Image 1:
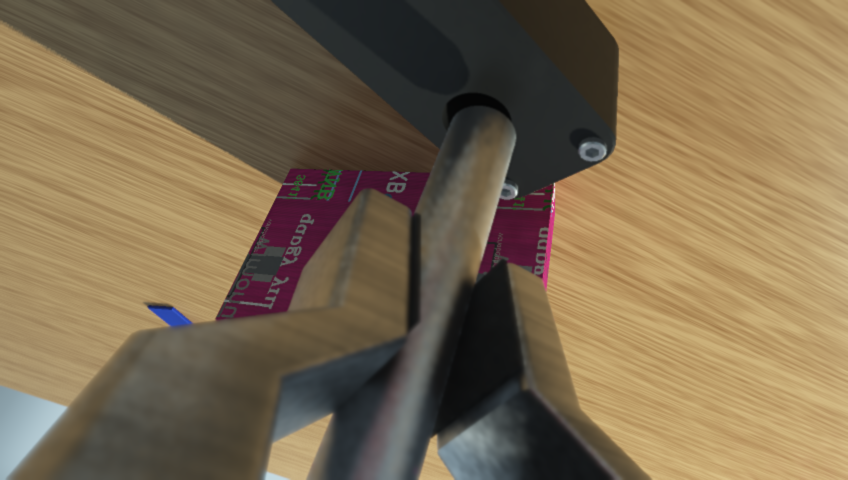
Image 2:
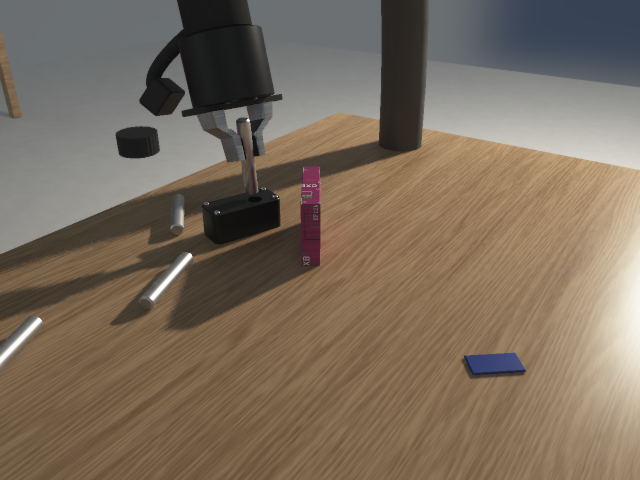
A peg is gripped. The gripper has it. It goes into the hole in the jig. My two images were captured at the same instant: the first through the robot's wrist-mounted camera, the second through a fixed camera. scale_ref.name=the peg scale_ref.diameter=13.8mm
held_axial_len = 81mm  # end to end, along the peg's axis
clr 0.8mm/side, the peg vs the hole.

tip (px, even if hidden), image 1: (484, 128)
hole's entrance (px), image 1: (476, 121)
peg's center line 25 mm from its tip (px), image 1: (454, 215)
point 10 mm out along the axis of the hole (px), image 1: (468, 153)
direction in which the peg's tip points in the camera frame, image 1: [0.28, -0.75, 0.59]
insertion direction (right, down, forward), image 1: [0.22, -0.79, 0.57]
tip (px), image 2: (252, 193)
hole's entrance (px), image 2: (254, 199)
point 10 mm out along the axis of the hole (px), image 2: (254, 190)
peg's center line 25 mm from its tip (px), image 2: (249, 171)
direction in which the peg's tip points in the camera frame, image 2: [0.05, 0.85, 0.53]
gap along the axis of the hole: 5.5 mm
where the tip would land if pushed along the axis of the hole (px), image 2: (252, 198)
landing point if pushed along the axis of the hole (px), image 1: (488, 111)
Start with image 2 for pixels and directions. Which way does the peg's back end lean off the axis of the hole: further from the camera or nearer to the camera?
nearer
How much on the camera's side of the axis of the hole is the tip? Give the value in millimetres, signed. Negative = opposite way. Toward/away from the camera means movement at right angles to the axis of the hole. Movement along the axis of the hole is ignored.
-3.3
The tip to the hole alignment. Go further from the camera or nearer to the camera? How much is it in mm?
3.3 mm nearer
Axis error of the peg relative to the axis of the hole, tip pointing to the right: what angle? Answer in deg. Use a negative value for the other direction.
3.5
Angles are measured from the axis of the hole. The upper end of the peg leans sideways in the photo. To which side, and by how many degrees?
Left, 3.5°
